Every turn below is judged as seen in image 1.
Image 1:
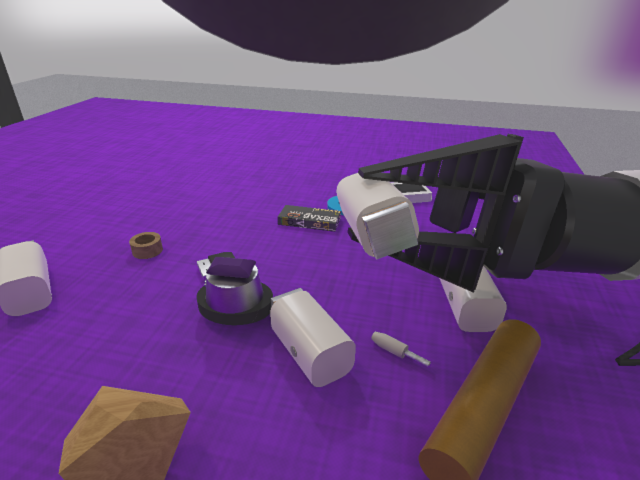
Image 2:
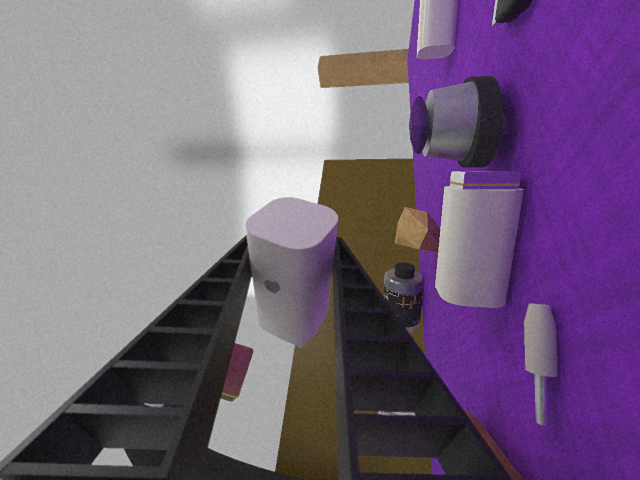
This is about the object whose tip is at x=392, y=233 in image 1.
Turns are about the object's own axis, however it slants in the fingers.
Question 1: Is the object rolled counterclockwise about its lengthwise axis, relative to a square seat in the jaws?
Yes
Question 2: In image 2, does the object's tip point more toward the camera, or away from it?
Away
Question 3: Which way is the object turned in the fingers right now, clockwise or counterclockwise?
Counterclockwise
